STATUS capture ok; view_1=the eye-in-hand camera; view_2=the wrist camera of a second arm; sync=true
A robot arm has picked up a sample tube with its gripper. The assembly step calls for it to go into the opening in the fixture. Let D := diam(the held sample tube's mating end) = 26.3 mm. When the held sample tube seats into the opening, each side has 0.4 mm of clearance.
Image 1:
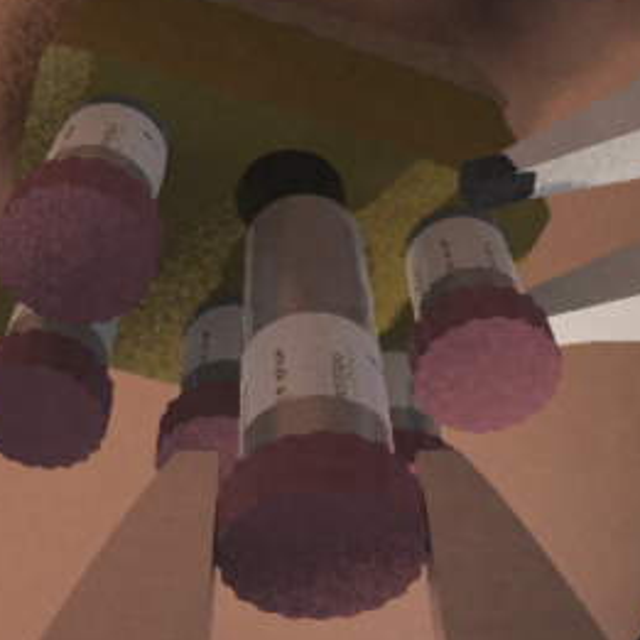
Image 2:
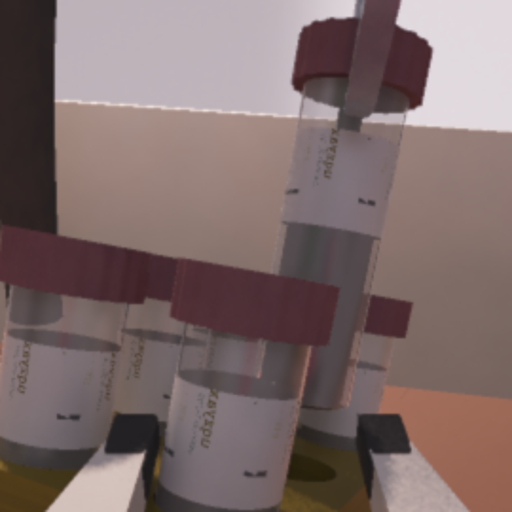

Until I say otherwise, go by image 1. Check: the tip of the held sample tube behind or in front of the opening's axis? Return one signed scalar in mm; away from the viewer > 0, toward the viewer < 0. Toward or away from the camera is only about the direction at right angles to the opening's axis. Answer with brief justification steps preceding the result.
Image 1: tip at (304, 242), opening at (290, 198)
Image 2: tip at (299, 398), opening at (288, 464)
Let g be the gap along the axis, d the offset away from image 1's camera, and s the offset to the right in image 1
s ≈ 3.0 mm
In image 1 it looks 10.0 mm out along the axis: 0.48 g + 0.88 d - 0.01 s = 10.0
In image 2 it looks 17.8 mm out along the axis: 0.96 g - 0.02 d - 0.27 s = 17.8
Solving: g = 19.4 mm, d = 0.8 mm
Final answer: 0.8
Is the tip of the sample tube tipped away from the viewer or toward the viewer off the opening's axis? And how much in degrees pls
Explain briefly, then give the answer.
Tip at (304, 242)
50 mm back along its center line: (312, 388)
If it were straight, that would be at (307, 386)
The difference has a component of 1.8 px away from the viewer
At about 4.12 px/mm, that's 1.8 / 4.12 = 0.4 mm
Its rear end leans asin(0.4 / 50) = 0° that way
Final answer: 0°
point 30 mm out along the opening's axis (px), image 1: (290, 265)
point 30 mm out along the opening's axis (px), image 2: (309, 358)
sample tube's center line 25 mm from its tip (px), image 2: (316, 305)
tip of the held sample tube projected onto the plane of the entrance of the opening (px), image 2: (285, 467)
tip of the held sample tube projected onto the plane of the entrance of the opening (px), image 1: (303, 201)
